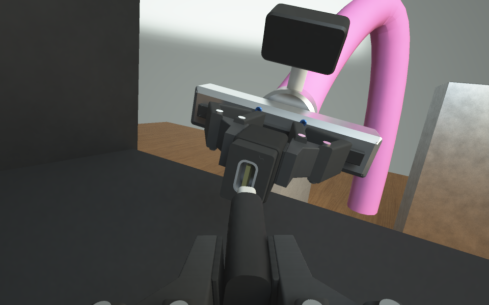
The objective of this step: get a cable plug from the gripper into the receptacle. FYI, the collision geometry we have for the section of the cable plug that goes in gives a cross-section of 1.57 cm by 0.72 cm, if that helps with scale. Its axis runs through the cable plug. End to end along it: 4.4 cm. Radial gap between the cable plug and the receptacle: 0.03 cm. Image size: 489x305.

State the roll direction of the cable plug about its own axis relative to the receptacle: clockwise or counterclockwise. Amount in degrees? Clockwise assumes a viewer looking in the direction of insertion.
Counterclockwise, 5°

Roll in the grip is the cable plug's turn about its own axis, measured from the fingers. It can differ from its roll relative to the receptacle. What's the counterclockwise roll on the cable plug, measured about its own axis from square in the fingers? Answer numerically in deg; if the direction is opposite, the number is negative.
-8

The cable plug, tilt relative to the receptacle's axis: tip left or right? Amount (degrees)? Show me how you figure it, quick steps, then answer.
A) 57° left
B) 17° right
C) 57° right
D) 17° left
Tip at (244, 203)
30 mm back along its center line: (245, 260)
If it were straight, that would be at (215, 253)
The difference has a component of 28.6 px right
At about 3.27 px/mm, that's 28.6 / 3.27 = 8.7 mm
Its rear end leans asin(8.7 / 30) = 17° that way, so its tip points left
So: D

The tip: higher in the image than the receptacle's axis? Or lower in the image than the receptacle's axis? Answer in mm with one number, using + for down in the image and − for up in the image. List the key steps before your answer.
Tip at (244, 203), receptacle at (245, 178)
Gap along the axis ≈ 21.5 mm
Pushed straight in, it lands at (257, 180)
Its miss has a component of 1.2 px down in the image
Scale that way ≈ 1.89 px/mm
Offset = 1.2 / 1.89 = 0.6 mm
So: 0.6

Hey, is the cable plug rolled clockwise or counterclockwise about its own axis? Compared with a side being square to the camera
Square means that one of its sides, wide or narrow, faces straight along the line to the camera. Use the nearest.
Clockwise

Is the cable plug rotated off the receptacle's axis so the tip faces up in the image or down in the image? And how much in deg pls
Up, 3°

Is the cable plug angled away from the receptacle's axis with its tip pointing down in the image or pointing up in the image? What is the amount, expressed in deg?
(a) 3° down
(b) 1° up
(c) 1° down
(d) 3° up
d
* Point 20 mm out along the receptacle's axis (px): (231, 197)
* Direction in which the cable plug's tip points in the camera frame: [0.00, -0.39, 0.92]
